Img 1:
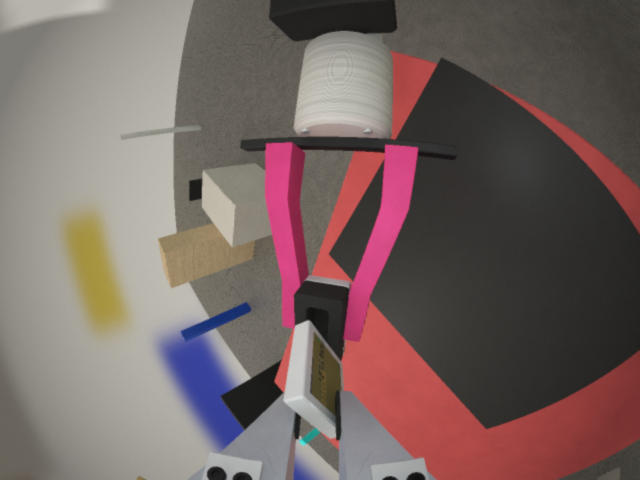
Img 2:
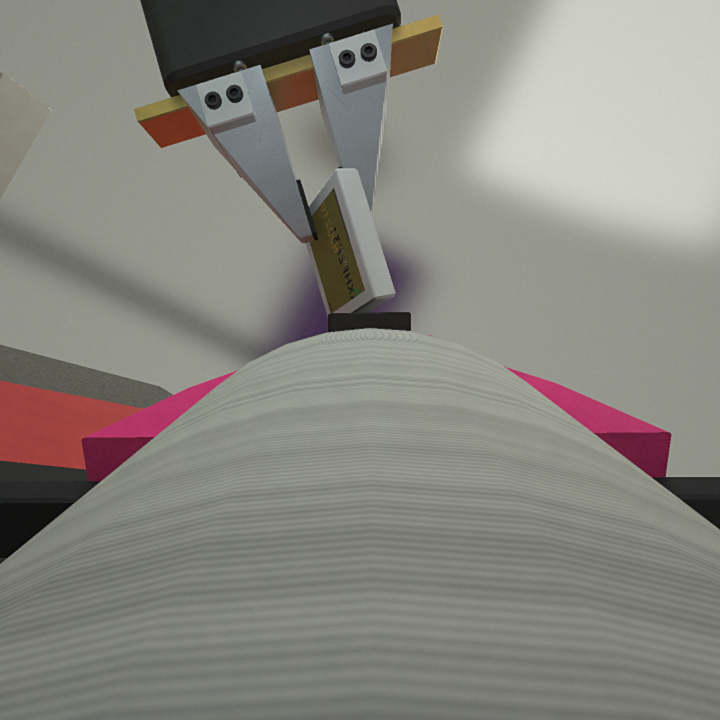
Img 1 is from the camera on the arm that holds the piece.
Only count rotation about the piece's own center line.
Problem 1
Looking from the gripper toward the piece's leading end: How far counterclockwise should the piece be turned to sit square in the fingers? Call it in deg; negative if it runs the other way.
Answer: -30

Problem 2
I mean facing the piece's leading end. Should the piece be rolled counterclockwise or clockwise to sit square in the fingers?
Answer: counterclockwise
